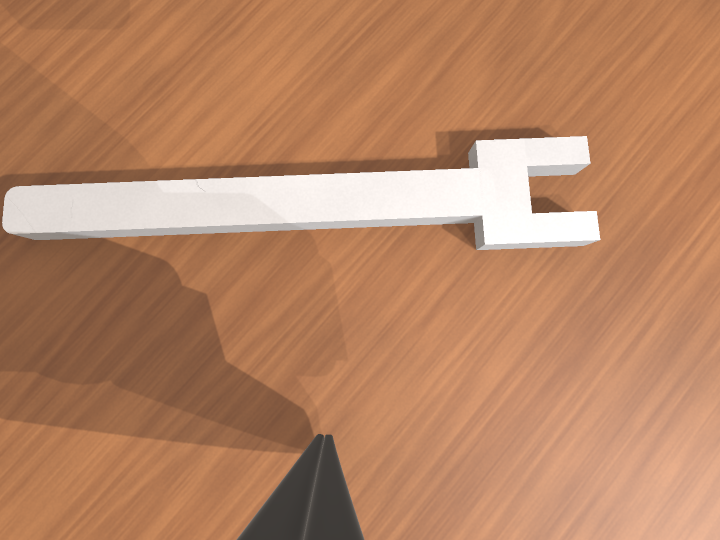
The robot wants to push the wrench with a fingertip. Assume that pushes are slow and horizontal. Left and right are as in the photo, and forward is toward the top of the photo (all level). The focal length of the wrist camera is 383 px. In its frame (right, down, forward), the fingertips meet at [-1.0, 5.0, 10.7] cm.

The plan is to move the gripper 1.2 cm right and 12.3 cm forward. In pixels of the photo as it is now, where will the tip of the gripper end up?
[368, 49]

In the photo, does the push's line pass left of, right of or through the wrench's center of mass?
Right of it

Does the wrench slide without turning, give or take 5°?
No

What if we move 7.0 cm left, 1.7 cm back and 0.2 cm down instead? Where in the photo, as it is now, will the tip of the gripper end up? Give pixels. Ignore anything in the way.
[72, 509]

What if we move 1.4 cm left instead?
[275, 449]
